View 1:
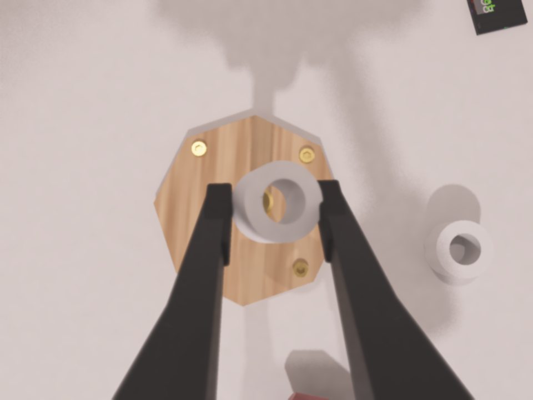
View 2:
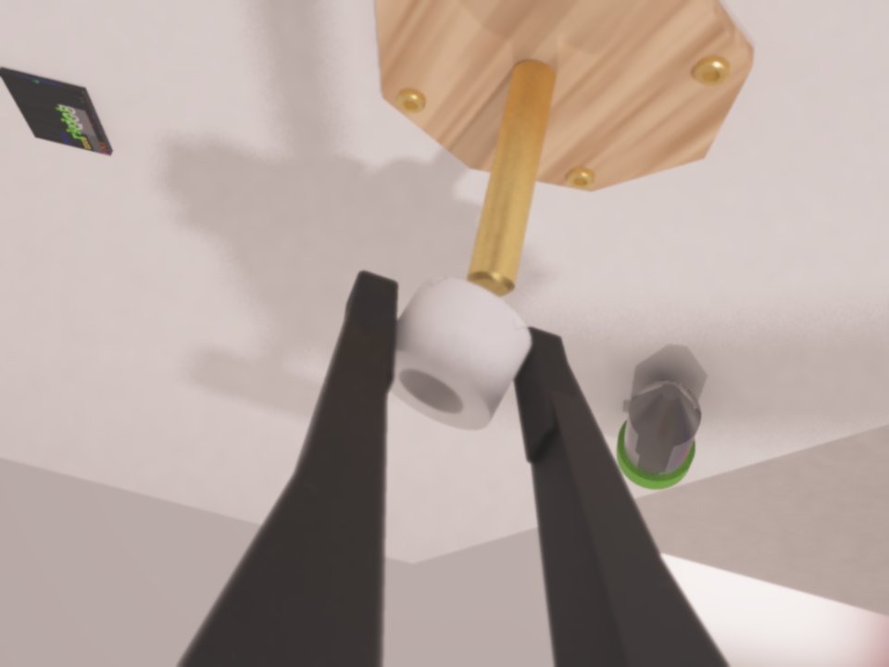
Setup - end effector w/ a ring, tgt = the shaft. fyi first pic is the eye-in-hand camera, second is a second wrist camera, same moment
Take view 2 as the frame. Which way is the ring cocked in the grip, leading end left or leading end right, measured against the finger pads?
Right

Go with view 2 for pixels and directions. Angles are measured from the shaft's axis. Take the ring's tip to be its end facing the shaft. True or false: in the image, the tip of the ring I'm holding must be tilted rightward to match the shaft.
False

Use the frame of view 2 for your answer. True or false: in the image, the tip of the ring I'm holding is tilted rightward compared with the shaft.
True

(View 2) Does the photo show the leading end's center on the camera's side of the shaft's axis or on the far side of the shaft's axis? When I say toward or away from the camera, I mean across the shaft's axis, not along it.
Camera's side

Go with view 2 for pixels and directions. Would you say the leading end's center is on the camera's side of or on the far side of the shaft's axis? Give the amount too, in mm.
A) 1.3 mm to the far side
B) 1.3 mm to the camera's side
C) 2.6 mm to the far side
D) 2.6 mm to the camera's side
D

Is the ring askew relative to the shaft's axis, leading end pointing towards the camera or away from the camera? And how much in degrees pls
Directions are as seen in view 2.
Away, 5.7°

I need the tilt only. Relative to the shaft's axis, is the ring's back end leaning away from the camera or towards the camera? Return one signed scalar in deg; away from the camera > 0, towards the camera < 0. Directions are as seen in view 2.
-5.7
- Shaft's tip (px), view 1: [258, 201]
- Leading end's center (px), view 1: [266, 205]
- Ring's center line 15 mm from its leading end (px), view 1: [281, 202]
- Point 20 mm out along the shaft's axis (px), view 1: [258, 195]
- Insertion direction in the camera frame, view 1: [-0.01, 0.09, 1.00]
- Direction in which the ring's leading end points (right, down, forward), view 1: [-0.30, 0.08, 0.95]
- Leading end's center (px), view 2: [473, 318]
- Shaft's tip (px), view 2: [489, 288]
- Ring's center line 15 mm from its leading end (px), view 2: [436, 381]
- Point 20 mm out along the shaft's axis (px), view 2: [469, 382]
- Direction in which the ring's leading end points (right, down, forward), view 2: [0.46, -0.77, 0.44]
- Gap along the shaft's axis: 8.1 mm
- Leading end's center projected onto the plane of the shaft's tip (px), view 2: [481, 280]
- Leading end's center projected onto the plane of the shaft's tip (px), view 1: [266, 207]

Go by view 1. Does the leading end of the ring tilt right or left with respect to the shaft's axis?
Left

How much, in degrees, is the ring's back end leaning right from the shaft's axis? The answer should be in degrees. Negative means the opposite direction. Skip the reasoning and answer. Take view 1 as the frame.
16.9

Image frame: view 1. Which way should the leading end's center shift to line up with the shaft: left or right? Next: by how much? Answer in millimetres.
Left, 2.5 mm
